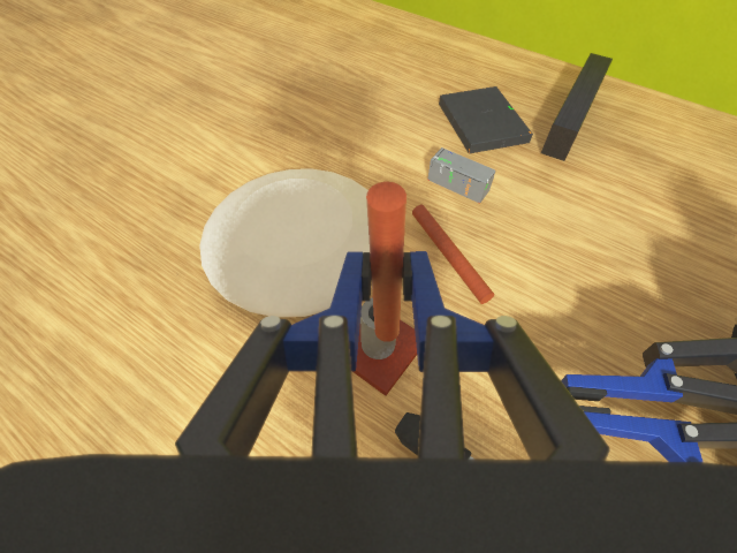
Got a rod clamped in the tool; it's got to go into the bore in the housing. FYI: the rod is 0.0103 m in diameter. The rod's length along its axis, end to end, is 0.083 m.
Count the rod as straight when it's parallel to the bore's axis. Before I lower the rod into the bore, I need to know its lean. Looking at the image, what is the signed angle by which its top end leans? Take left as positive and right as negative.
2°
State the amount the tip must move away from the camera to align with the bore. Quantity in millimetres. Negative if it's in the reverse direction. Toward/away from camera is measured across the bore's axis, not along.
22.9
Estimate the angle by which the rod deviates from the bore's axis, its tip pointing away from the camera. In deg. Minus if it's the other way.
3
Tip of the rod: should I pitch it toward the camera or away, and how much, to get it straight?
Toward, 3°
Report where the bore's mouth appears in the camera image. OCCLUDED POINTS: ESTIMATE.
[379, 312]
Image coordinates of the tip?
[387, 330]
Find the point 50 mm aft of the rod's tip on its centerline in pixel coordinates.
[386, 266]
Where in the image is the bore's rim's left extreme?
[368, 311]
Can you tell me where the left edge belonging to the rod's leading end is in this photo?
[374, 329]
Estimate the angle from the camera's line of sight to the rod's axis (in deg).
24 degrees
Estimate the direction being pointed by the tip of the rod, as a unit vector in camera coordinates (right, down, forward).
[0.04, 0.52, 0.85]
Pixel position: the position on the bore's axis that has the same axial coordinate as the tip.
[380, 284]
